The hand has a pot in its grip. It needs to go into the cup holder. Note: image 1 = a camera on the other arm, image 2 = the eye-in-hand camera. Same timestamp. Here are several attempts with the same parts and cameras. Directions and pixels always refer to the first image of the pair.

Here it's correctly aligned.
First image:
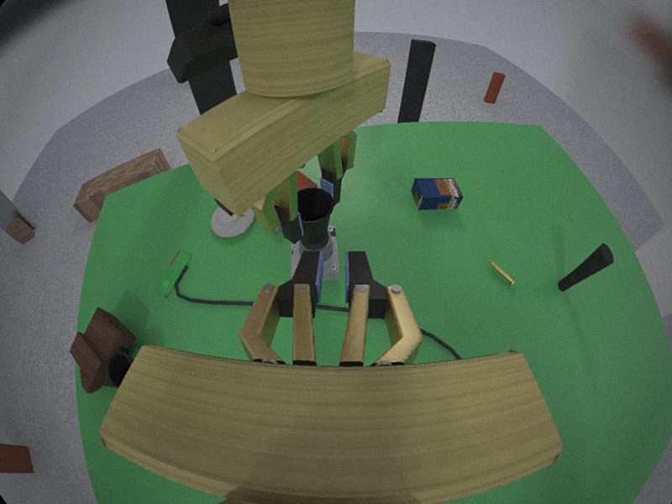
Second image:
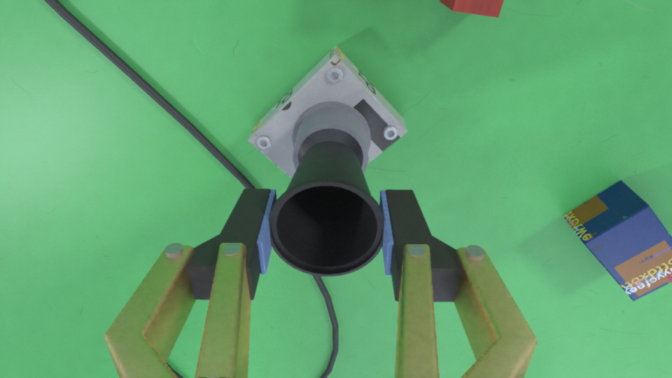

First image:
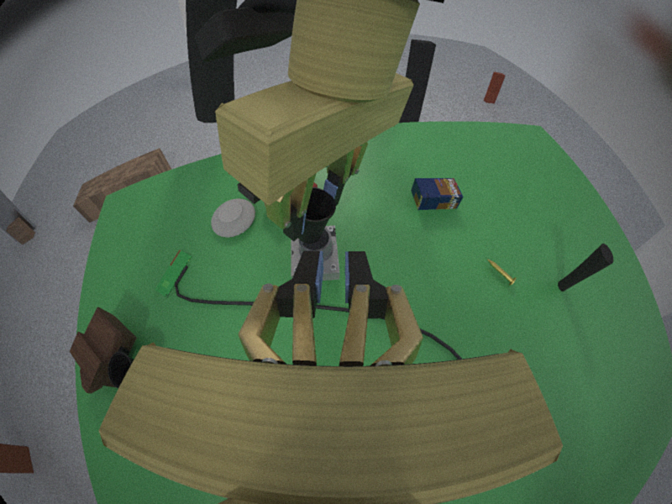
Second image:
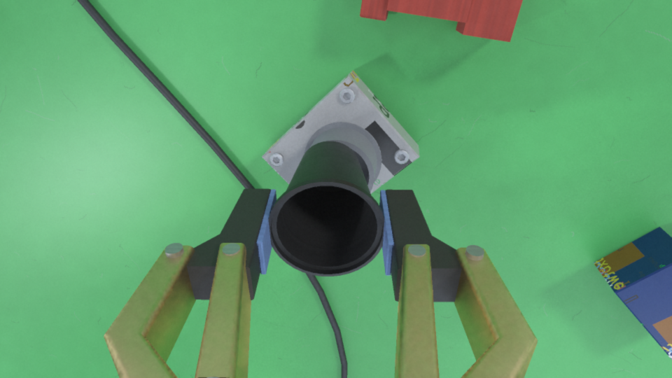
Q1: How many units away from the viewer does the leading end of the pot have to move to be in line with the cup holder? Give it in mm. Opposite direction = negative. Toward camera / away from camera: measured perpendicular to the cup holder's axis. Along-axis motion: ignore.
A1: -2.9
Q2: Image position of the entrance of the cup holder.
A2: x=314, y=237
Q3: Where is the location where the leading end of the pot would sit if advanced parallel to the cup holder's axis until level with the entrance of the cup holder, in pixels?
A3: x=309, y=236
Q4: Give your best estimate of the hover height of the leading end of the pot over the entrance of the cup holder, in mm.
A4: 5.0 mm
